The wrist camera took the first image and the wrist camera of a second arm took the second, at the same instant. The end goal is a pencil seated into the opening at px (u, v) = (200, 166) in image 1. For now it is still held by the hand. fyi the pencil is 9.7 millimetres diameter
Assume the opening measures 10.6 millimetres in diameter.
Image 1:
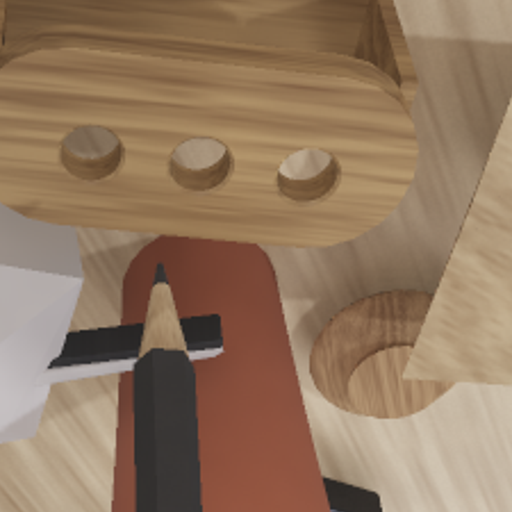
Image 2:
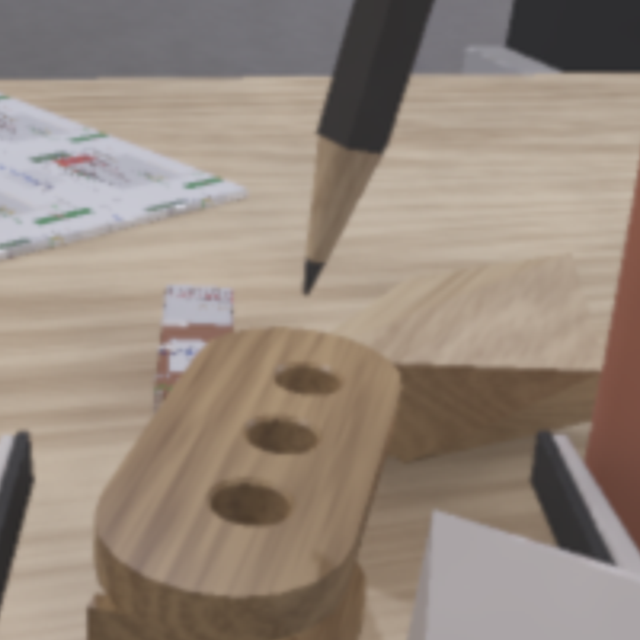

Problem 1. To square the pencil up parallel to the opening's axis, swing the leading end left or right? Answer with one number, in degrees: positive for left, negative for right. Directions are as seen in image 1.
1
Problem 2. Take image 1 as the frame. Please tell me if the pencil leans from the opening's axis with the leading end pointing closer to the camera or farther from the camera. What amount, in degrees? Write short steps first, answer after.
Leading end at (160,264)
30 mm back along its center line: (165,415)
If it were straight, that would be at (167,392)
The difference has a component of 24.9 px farther from the camera
At about 4.94 px/mm, that's 24.9 / 4.94 = 5.0 mm
Its tail end leans asin(5.0 / 30) = 10° that way, so its leading end points closer to the camera
Final answer: closer, 10 deg
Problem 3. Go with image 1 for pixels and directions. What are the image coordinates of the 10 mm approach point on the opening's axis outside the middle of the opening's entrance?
(203,201)
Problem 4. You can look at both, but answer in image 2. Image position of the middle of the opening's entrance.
(282,433)
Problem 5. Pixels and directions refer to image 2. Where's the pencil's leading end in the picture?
(305,294)
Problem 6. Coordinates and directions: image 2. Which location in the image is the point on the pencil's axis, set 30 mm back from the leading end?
(375,62)
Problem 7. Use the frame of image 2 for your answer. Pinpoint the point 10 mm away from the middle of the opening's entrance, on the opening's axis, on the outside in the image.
(289,372)
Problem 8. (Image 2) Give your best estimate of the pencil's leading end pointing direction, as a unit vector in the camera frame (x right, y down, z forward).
[-0.23, 0.82, 0.52]
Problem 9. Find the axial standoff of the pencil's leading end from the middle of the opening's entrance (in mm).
25.3 mm
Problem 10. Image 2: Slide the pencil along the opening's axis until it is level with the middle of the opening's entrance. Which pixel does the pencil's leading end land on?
(286,462)
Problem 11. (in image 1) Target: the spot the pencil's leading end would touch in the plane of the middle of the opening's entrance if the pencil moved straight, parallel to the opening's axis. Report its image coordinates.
(154,174)
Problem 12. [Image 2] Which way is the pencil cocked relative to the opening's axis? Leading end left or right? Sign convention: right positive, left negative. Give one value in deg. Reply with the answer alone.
-10
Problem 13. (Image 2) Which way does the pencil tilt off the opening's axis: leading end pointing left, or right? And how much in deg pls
left, 10 deg
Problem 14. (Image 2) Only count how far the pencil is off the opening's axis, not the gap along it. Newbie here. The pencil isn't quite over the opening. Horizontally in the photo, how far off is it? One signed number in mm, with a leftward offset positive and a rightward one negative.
-1.0 mm
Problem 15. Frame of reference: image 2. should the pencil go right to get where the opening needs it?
no
